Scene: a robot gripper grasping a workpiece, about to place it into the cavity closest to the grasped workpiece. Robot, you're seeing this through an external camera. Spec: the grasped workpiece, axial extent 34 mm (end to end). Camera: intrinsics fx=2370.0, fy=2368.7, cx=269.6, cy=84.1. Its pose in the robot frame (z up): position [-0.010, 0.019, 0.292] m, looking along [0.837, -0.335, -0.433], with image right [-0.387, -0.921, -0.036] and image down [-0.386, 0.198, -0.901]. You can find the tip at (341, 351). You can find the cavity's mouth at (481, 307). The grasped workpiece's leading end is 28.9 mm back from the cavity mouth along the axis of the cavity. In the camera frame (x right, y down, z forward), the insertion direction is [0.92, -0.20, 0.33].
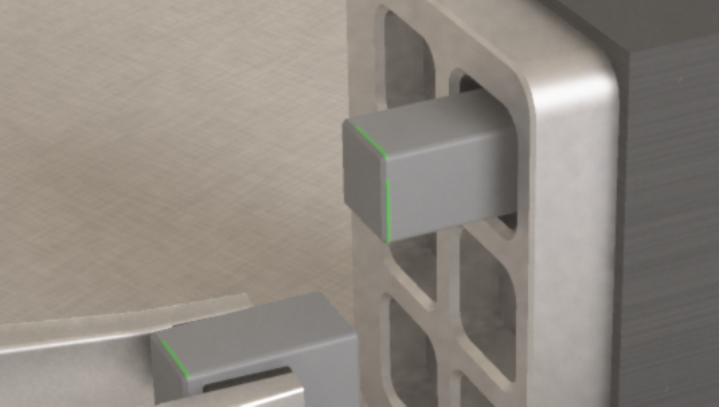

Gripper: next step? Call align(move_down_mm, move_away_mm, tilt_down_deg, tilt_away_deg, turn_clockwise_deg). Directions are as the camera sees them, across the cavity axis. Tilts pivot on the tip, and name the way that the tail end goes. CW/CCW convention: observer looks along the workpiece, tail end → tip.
align(-1.4, -1.1, 0, 0, 0)
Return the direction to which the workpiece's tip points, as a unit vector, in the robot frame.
[0.00, -1.00, 0.00]
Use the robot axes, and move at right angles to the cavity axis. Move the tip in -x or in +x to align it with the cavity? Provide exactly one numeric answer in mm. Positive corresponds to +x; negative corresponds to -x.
-0.1
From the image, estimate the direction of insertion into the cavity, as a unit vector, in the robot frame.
[0.00, -1.00, 0.00]
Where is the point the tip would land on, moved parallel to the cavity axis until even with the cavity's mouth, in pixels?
(481, 314)
